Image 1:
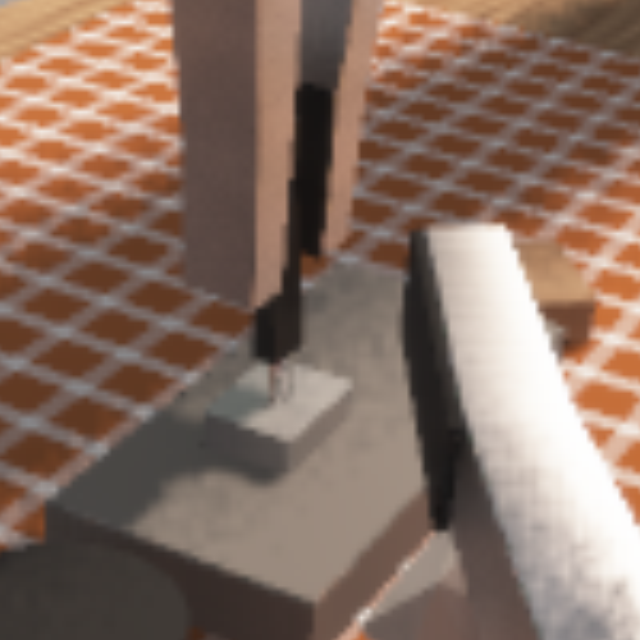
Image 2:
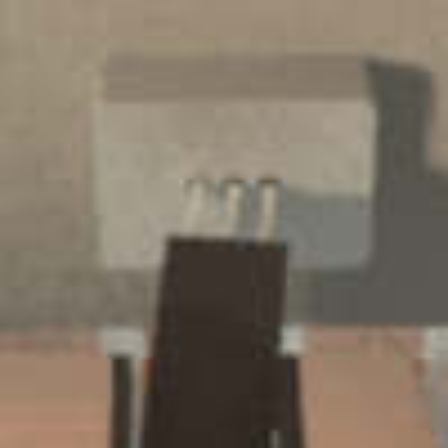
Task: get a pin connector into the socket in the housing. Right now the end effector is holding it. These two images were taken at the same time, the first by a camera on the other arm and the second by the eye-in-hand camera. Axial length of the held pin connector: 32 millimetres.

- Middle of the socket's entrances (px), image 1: (279, 396)
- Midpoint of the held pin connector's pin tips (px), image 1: (280, 394)
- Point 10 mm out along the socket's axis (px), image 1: (283, 339)
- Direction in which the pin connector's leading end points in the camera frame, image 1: [0.06, 0.97, 0.24]
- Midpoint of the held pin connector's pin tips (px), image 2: (234, 188)
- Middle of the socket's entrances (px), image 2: (234, 186)
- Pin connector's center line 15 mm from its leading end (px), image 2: (217, 342)
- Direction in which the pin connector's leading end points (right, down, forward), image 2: [0.10, -0.71, 0.70]
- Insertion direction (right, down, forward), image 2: [0.01, -0.59, 0.80]
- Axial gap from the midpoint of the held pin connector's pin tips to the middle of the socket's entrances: 0.5 mm
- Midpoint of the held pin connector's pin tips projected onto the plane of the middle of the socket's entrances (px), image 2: (234, 185)
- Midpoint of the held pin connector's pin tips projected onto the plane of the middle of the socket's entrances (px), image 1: (280, 397)

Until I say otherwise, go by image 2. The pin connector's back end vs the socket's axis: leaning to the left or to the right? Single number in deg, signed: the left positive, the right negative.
6

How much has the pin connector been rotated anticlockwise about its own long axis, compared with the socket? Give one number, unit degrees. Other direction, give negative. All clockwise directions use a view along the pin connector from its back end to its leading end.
-1

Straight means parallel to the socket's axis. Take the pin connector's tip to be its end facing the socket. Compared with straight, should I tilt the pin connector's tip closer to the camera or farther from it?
Farther from the camera.

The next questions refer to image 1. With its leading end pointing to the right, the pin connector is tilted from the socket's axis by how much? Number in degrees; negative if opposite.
5

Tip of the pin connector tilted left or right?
Right
